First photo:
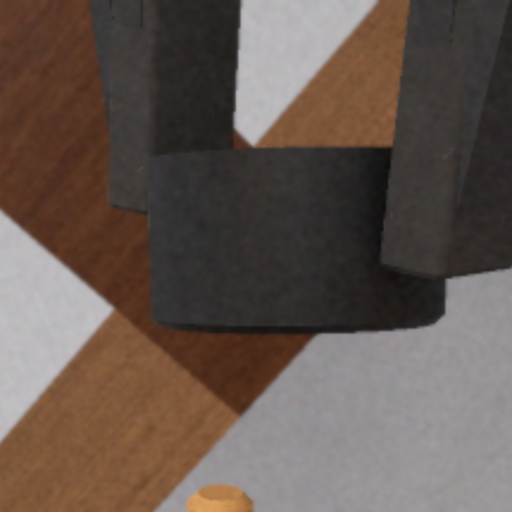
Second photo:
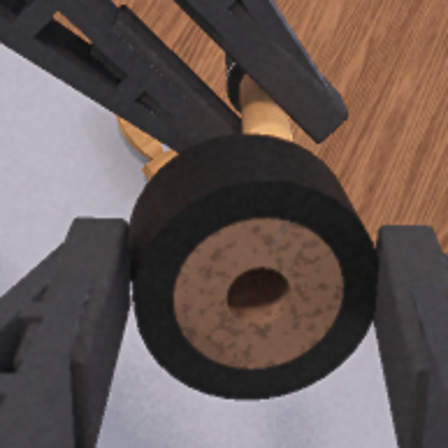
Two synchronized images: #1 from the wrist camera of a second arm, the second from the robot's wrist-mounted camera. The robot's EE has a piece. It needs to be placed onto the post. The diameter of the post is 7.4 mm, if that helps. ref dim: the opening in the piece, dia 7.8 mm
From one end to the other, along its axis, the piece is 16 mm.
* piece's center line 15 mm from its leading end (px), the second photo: [257, 292]

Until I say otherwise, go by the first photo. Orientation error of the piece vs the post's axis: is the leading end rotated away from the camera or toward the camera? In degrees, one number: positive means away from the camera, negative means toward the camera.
-8.3
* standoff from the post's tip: 18 mm
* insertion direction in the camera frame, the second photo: [-0.01, -0.40, 0.92]
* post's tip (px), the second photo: [269, 150]
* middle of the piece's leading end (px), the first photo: [297, 323]
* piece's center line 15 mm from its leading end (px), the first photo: [297, 168]
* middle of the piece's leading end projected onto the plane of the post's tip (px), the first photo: [289, 489]
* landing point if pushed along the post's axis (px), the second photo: [238, 192]
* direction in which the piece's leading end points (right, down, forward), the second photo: [-0.14, -0.47, 0.87]

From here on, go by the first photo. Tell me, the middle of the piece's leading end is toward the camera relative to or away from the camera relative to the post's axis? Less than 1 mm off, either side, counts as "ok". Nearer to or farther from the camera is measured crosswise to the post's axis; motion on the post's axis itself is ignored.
away

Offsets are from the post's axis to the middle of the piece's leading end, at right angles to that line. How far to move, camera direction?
2 mm toward the camera.
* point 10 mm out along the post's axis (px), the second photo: [272, 172]
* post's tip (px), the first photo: [220, 492]
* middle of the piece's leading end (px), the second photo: [240, 237]

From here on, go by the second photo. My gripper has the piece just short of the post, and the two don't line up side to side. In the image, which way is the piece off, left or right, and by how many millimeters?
Left, 5 mm

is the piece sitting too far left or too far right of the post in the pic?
too far left
